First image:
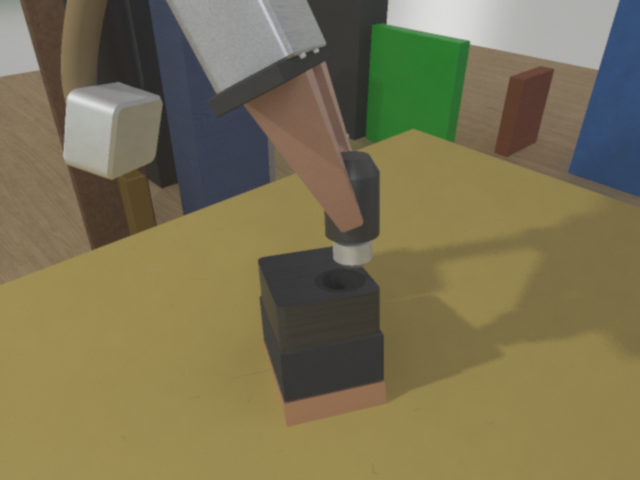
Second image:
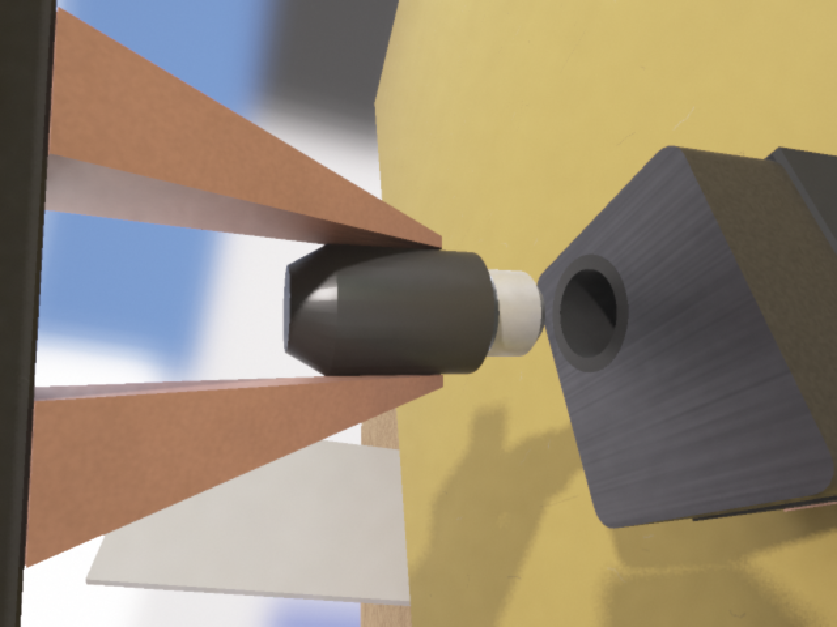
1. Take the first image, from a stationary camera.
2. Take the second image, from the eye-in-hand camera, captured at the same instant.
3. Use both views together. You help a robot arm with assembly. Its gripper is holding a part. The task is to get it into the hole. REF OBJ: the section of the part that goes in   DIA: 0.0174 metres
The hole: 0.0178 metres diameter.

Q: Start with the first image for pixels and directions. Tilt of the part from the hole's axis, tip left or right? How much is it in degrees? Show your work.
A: Tip at (352, 262)
30 mm back along its center line: (351, 198)
If it were straight, that would be at (351, 198)
The difference has a component of 0.0 px left
At about 2.35 px/mm, that's 0.0 / 2.35 = 0.0 mm
Its rear end leans asin(0.0 / 30) = 0° that way
=> 0°

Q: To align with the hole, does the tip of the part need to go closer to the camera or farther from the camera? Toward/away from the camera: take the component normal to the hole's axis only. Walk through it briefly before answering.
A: The first image: tip at (352, 262), hole at (340, 280)
The second image: tip at (529, 314), hole at (586, 313)
Let g be the gap along the axis, d the offset away from the first image's camera, and s the offset to the right in the first image
s ≈ 6.0 mm
In the first image it looks 7.9 mm out along the axis: 0.89 g + 0.46 d - 0.01 s = 7.9
In the second image it looks 0.4 mm across the axis (down is positive): 0.98 d + 0.18 s = 0.4
Solving: g = 9.3 mm, d = -0.7 mm
=> farther

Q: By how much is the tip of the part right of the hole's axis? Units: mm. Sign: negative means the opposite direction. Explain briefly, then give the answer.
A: Tip at (352, 262), hole at (340, 280)
Gap along the axis ≈ 9.3 mm
Pushed straight in, it lands at (353, 280)
Its miss has a component of 13.2 px right
Scale that way ≈ 2.19 px/mm
Offset = 13.2 / 2.19 = 6.0 mm
=> 6.0
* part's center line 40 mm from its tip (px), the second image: (334, 309)
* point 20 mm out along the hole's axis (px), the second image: (496, 311)
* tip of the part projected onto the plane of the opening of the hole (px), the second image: (568, 314)
